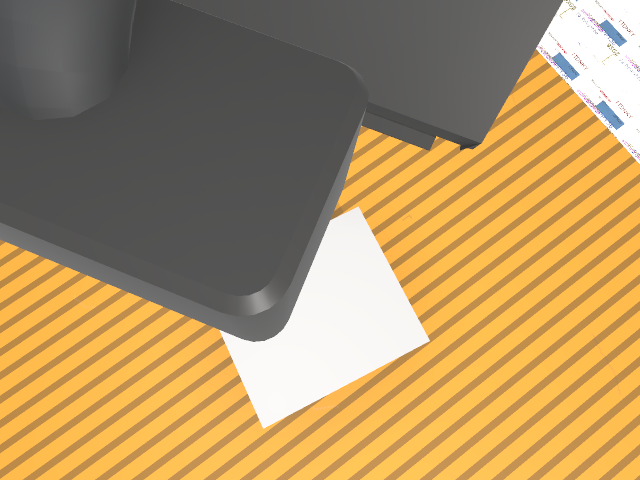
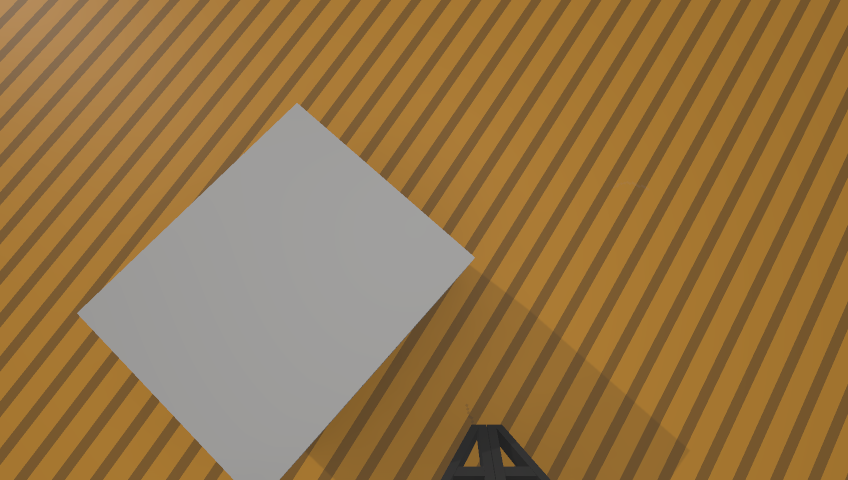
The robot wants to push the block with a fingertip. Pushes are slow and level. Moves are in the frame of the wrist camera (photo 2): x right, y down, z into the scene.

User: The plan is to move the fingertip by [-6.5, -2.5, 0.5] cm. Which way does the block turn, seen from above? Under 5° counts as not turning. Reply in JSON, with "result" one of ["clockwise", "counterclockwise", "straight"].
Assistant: {"result": "clockwise"}

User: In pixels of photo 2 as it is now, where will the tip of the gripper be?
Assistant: [248, 332]

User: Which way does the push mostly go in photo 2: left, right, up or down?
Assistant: left

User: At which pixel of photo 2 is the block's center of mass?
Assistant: [301, 290]
